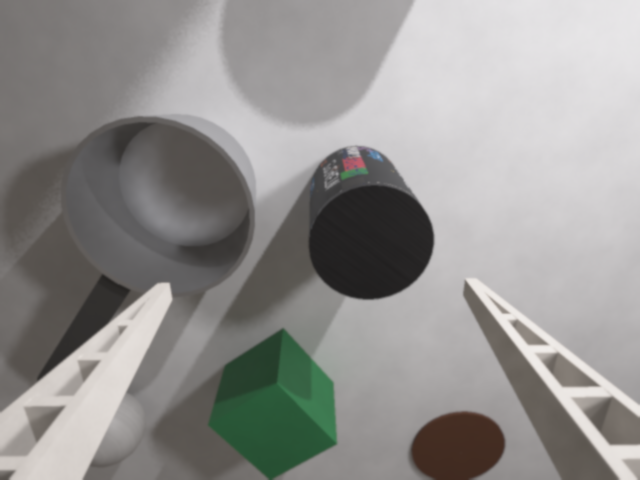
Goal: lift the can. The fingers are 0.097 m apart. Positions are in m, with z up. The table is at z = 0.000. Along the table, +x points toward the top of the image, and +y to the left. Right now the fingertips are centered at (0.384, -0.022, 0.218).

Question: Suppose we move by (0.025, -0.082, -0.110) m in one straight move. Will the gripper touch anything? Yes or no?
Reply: No

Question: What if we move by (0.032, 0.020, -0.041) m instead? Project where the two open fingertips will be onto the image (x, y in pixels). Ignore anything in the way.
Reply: (139, 165) and (391, 162)

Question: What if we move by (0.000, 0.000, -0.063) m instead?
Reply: (211, 222) and (421, 219)
